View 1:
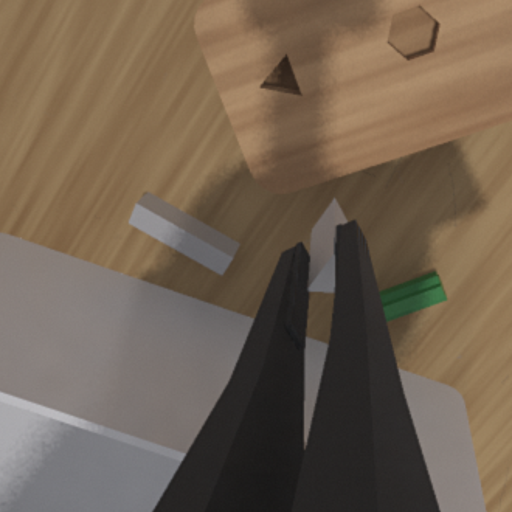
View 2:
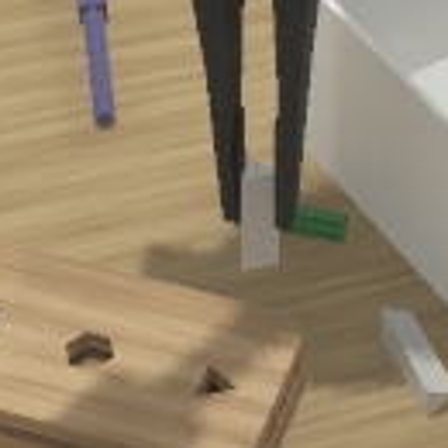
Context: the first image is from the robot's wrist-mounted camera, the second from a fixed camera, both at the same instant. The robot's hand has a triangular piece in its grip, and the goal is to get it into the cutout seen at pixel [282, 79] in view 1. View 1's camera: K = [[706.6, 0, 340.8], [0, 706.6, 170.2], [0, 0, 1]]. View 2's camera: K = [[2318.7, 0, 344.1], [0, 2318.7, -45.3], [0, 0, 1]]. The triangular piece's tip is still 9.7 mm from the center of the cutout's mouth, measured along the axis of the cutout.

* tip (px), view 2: (256, 259)

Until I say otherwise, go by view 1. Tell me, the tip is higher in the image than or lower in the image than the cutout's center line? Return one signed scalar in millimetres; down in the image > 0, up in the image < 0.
38.3

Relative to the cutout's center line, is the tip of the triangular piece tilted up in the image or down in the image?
up
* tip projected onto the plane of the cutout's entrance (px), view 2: (257, 281)

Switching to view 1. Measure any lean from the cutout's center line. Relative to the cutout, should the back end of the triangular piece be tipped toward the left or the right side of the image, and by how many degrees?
Toward the left side, 3 degrees
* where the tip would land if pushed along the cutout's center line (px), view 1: (335, 208)

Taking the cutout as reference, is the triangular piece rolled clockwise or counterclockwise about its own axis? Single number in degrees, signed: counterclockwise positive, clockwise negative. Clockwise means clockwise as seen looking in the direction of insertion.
7
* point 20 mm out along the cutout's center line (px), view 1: (272, 91)
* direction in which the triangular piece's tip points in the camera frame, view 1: [0.00, -0.34, 0.94]
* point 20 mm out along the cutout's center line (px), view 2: (212, 336)
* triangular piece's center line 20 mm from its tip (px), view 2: (256, 208)
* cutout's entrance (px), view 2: (214, 383)
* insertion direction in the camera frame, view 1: [0.05, -0.27, 0.96]
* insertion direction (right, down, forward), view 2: [-0.02, 0.77, 0.63]
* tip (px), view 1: (333, 220)
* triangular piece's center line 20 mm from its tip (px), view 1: (332, 252)
